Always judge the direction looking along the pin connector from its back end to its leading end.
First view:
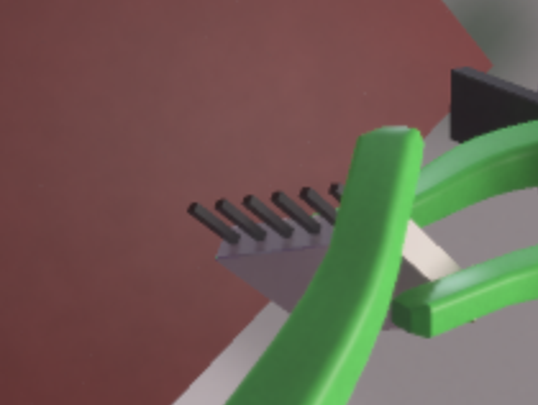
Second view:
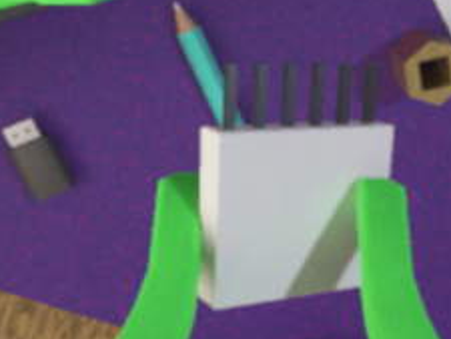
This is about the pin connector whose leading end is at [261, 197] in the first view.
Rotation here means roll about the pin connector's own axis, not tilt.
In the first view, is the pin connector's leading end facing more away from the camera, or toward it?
toward
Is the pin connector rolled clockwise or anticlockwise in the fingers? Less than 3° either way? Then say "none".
clockwise
